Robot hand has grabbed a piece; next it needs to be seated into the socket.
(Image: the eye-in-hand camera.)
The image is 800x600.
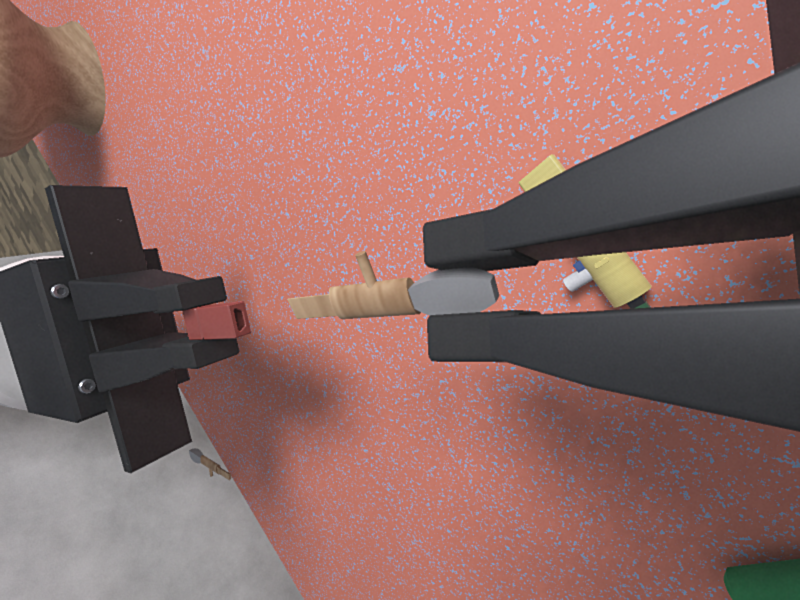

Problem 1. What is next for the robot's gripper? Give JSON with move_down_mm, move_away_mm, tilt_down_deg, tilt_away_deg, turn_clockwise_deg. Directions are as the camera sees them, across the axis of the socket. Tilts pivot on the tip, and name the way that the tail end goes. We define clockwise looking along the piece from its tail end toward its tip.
{"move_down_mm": 1.9, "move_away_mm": 2.5, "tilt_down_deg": 0, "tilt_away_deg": 0, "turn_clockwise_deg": 17}
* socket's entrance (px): (240, 319)
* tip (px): (294, 307)
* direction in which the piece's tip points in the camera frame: [-0.84, 0.07, 0.54]
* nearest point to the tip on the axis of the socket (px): (302, 314)
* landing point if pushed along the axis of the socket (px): (231, 313)
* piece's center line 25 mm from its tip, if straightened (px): (378, 299)
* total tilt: 0°
